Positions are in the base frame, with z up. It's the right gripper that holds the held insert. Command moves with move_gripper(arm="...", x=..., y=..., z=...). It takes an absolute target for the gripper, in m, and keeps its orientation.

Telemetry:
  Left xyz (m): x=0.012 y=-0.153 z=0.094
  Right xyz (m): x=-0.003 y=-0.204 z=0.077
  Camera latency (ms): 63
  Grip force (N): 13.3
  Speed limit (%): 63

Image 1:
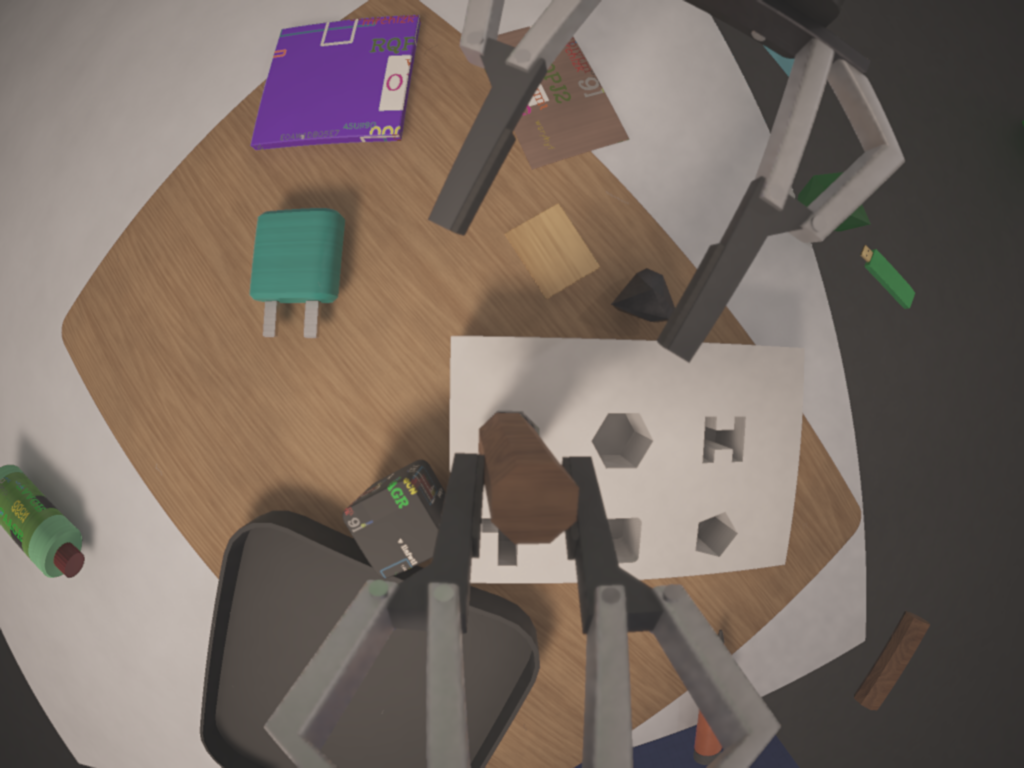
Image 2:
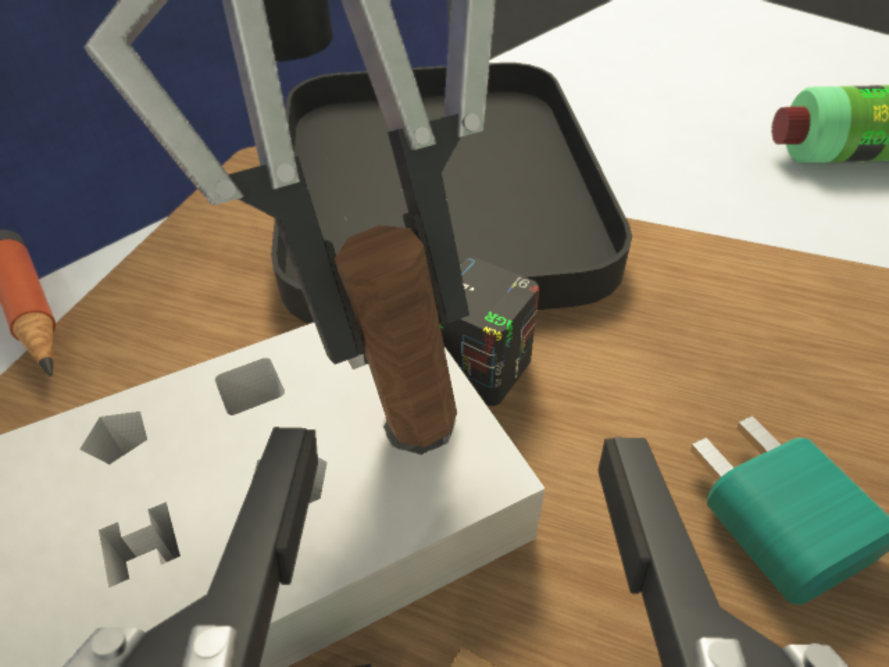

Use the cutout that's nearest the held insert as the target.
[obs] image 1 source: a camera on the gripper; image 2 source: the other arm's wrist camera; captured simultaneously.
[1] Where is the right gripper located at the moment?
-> x=-0.003 y=-0.204 z=0.077
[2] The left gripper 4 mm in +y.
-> move_gripper(arm="left", x=0.012, y=-0.149, z=0.094)
